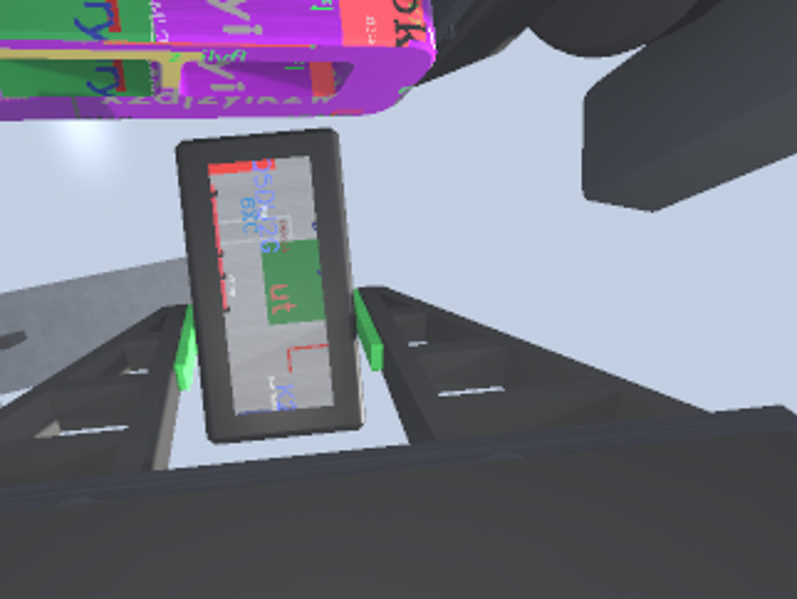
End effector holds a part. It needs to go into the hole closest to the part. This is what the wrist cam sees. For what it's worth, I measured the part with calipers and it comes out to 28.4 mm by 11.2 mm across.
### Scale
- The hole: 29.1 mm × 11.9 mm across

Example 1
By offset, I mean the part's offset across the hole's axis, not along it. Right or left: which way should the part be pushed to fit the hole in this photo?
It should be pushed to the right.

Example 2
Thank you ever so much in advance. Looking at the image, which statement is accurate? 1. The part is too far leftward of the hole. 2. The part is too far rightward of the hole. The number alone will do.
1

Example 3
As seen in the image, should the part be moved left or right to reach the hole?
Right

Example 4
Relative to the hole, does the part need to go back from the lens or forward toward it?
Forward toward the lens, 4.4 mm.

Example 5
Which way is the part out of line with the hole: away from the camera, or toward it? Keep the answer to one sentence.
It is out of line away from the camera.

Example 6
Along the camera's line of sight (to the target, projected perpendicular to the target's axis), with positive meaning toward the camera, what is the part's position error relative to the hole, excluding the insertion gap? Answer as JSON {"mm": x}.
{"mm": -4.4}

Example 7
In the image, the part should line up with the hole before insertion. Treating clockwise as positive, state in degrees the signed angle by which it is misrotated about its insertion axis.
-13°
